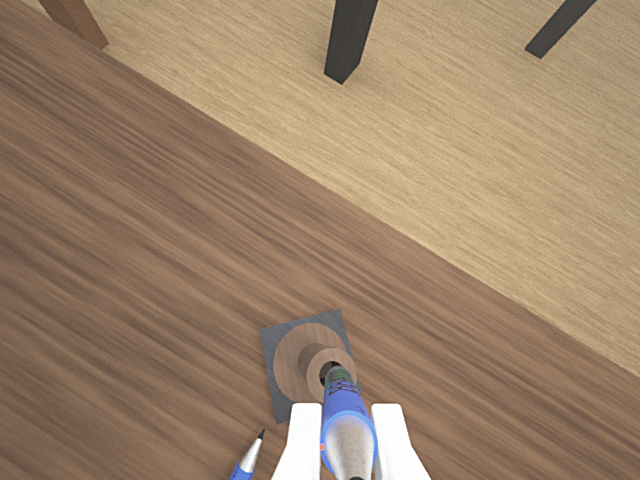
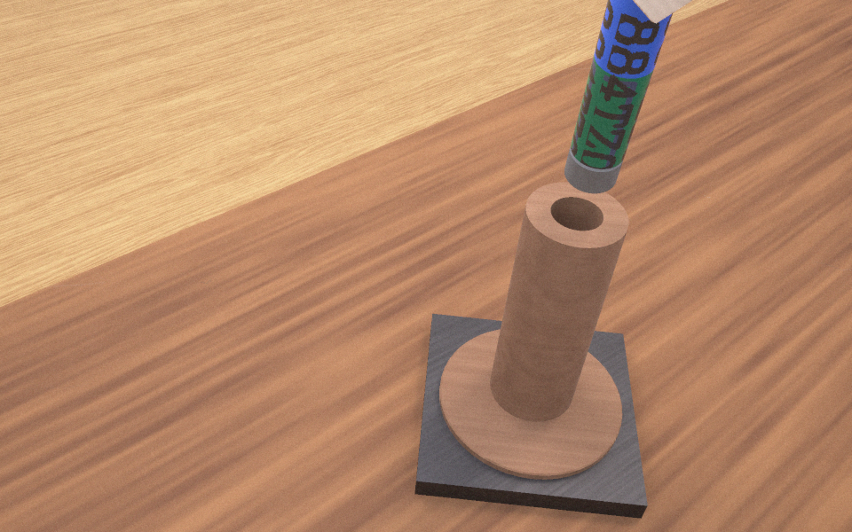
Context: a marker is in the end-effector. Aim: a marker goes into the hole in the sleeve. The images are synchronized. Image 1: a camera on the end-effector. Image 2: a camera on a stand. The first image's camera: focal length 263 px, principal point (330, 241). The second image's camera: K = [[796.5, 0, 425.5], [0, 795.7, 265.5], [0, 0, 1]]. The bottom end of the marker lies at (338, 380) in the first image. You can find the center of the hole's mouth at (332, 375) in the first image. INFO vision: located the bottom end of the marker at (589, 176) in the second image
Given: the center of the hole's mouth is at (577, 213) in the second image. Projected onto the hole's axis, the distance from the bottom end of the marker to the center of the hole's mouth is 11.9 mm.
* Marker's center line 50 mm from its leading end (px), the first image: (343, 411)
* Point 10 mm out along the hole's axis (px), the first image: (335, 378)
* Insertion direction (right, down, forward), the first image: [-0.17, 0.32, 0.93]
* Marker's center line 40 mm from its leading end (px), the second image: (626, 53)
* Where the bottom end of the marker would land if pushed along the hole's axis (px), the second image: (580, 211)
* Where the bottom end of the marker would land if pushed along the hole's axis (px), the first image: (334, 376)

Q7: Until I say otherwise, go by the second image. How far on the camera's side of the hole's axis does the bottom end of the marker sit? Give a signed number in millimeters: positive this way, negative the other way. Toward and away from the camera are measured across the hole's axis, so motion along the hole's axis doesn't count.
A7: -1.1

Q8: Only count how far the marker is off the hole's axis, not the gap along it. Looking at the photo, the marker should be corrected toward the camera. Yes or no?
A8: Yes

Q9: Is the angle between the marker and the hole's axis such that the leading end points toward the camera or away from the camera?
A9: Away

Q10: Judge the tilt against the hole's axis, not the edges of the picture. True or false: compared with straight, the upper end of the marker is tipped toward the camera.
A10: True
